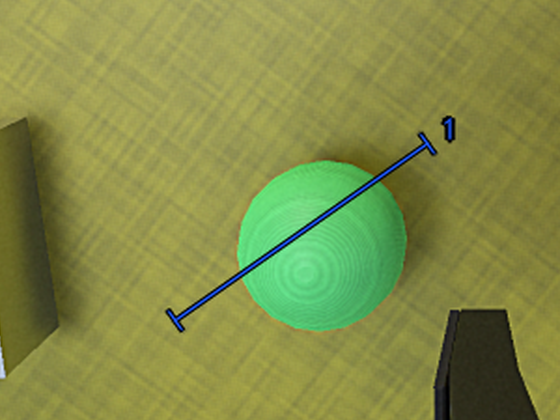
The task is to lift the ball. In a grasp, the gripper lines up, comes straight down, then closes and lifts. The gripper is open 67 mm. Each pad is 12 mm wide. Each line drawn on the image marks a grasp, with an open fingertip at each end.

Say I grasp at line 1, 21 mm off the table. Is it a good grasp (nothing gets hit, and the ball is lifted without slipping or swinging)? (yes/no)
yes
